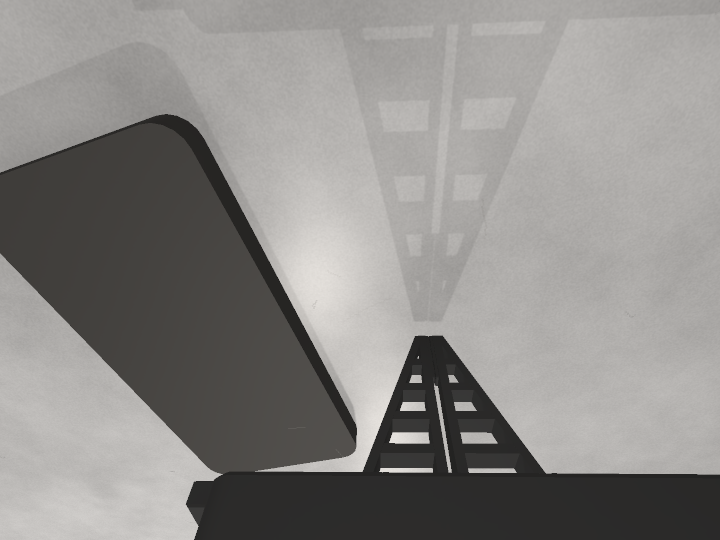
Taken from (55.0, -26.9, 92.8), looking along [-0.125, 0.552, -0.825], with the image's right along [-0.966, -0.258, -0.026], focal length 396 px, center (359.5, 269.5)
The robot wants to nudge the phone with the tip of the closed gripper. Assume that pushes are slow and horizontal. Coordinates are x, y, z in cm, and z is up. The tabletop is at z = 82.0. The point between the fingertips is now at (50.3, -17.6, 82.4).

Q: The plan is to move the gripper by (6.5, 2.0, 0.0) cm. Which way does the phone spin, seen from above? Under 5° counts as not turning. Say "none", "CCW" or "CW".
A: none

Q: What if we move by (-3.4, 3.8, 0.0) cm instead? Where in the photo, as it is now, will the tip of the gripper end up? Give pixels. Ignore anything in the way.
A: (473, 419)
